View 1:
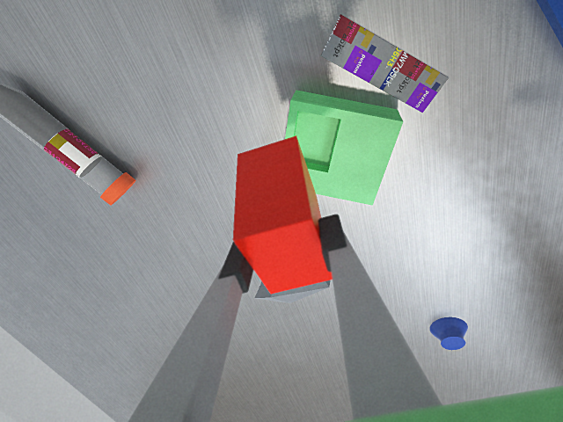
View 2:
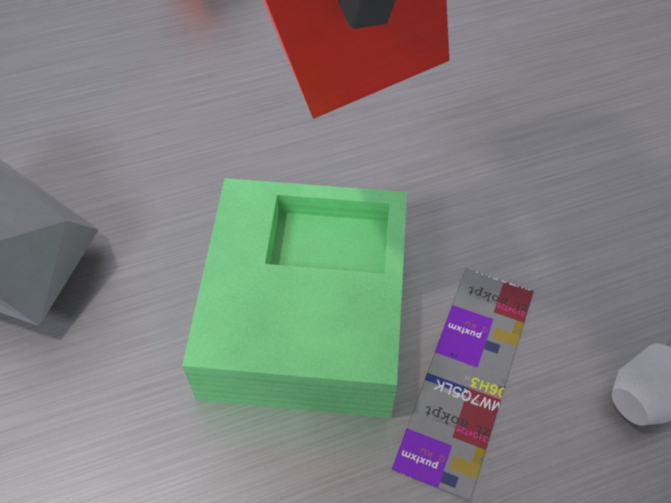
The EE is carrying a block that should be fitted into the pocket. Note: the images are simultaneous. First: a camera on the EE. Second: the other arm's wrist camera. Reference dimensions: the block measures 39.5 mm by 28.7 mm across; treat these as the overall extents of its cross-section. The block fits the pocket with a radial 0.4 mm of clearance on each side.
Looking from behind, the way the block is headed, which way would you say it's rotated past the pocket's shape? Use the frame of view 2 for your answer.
Counterclockwise.
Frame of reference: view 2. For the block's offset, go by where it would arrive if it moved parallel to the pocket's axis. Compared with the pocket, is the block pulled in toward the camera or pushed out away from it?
Pushed out
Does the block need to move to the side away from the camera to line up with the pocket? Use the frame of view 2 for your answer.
No
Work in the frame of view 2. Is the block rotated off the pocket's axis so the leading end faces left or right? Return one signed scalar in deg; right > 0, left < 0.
+10
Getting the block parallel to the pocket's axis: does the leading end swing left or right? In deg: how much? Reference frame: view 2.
left, 10 deg
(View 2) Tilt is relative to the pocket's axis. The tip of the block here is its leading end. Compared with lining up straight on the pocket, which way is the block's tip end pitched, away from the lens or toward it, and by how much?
Away from the lens, 14°
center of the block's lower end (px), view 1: (280, 176)
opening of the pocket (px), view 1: (313, 143)
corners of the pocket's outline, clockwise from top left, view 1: (297, 110), (341, 119), (328, 172), (288, 164)
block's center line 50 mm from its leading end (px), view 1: (288, 256)
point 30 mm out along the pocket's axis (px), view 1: (309, 161)
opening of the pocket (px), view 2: (328, 232)
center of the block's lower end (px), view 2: (361, 49)
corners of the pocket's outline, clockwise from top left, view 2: (276, 194), (389, 203), (384, 273), (264, 263)
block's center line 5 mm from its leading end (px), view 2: (359, 39)
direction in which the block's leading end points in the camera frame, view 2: [0.17, 0.33, 0.93]
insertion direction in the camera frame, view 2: [0.00, 0.55, 0.83]
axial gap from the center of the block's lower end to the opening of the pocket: 70.4 mm
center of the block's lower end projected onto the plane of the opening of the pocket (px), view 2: (355, 204)
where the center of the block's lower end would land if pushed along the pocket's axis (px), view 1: (297, 128)
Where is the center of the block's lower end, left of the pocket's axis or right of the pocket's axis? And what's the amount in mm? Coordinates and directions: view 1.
left, 13.5 mm
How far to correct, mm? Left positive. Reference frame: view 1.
-13.5 mm
